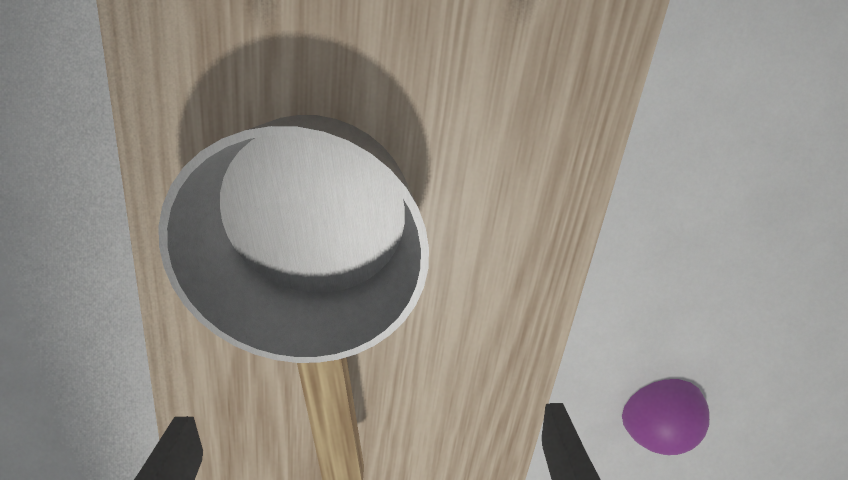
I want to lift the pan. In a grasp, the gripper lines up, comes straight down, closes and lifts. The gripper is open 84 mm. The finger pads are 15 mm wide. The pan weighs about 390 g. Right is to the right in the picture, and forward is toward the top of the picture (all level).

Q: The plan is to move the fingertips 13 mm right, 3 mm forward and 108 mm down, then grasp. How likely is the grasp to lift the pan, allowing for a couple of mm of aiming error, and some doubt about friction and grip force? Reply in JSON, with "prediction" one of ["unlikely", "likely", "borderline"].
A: {"prediction": "unlikely"}

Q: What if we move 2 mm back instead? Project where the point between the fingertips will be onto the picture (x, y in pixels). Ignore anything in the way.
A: (373, 434)

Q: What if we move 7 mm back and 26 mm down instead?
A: (378, 377)

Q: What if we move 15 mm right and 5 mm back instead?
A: (432, 441)

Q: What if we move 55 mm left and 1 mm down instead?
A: (146, 431)

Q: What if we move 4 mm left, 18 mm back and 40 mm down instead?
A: (369, 373)

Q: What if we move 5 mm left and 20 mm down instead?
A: (356, 374)

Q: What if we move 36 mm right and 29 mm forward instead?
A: (527, 326)
